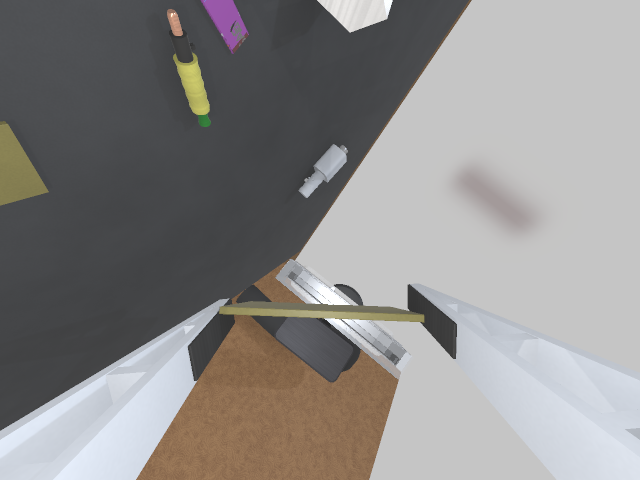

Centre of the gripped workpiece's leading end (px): (321, 306)
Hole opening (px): (341, 315)
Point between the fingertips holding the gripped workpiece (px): (320, 303)
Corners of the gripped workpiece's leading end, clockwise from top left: (252, 301), (390, 306), (390, 311), (251, 306)
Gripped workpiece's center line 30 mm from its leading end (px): (321, 312)
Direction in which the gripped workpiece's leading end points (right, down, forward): [0.00, 0.15, 0.99]
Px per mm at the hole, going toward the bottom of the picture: 2.1

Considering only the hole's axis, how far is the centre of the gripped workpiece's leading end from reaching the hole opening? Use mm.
Can't tell exactly from nearly end-on: roughly 2 to 16 mm. A side view would help.
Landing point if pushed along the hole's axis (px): (322, 306)

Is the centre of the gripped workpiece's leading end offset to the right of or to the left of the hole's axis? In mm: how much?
Left, 9.6 mm

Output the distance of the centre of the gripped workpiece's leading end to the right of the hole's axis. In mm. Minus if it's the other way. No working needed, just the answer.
-9.6

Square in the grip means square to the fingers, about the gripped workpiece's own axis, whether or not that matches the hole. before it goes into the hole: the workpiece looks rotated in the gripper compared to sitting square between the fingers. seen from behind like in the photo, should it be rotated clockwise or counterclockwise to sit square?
counterclockwise

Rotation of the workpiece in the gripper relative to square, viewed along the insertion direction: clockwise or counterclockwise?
Clockwise

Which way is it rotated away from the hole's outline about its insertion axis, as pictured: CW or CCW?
CCW

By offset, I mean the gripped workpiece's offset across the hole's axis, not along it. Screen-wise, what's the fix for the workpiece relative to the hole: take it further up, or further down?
Take it further down on the screen.

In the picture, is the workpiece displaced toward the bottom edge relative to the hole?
No

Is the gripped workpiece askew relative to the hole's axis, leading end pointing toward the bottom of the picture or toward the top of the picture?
Up
